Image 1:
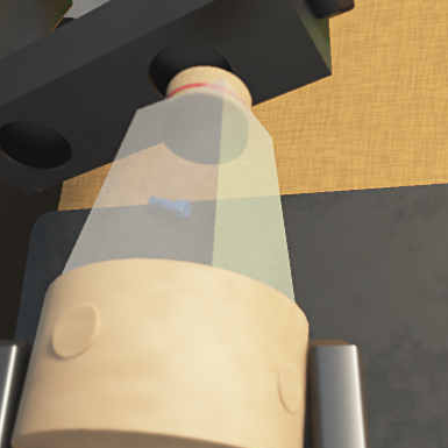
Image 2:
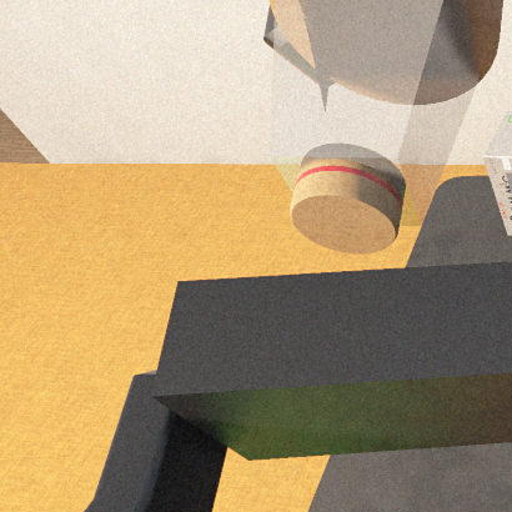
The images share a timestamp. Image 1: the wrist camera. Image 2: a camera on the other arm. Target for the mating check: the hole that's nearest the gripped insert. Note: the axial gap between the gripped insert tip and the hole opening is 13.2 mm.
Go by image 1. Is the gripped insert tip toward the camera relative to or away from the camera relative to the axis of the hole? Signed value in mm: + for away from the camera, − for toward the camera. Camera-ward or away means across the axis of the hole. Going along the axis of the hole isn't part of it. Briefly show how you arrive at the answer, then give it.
Image 1: tip at (209, 97), hole at (191, 78)
Image 2: tip at (344, 226), hole at (402, 317)
Let g be the gap along the axis, d the offset away from image 1's camera, and s the offset to the right in image 1
s ≈ 3.7 mm
In image 1 it looks 2.8 mm out along the axis: 0.69 g + 0.72 d - 0.01 s = 2.8
In image 2 it looks 12.9 mm out along the axis: 0.88 g - 0.3 d - 0.37 s = 12.9
Solving: g = 13.2 mm, d = -8.7 mm
Answer: -8.7
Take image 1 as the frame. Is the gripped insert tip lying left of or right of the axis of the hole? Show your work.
Tip at (209, 97), hole at (191, 78)
Gap along the axis ≈ 13.2 mm
Pushed straight in, it lands at (212, 45)
Its miss has a component of 18.9 px right
Scale that way ≈ 5.13 px/mm
Offset = 18.9 / 5.13 = 3.7 mm
Answer: Right
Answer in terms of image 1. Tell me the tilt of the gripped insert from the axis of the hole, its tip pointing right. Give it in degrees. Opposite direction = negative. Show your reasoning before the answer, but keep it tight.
Tip at (209, 97)
50 mm back along its center line: (174, 355)
If it were straight, that would be at (195, 351)
The difference has a component of 21.4 px left
At about 6.78 px/mm, that's 21.4 / 6.78 = 3.2 mm
Its back end leans asin(3.2 / 50) = 4° that way, so its tip points right
Answer: 4
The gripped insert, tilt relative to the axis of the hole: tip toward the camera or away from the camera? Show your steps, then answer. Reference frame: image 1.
If it were straight, the gripped insert would be seen about 45° from end-on
It's seen about 48° from end-on
Its back end leans 48 - 45 = 3° away from the camera, so its tip points toward the camera
Answer: Toward
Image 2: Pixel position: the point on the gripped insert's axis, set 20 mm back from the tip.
(365, 125)
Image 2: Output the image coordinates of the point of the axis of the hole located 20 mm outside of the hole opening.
(409, 207)
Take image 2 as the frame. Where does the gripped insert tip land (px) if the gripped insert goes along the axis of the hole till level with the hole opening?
(335, 303)
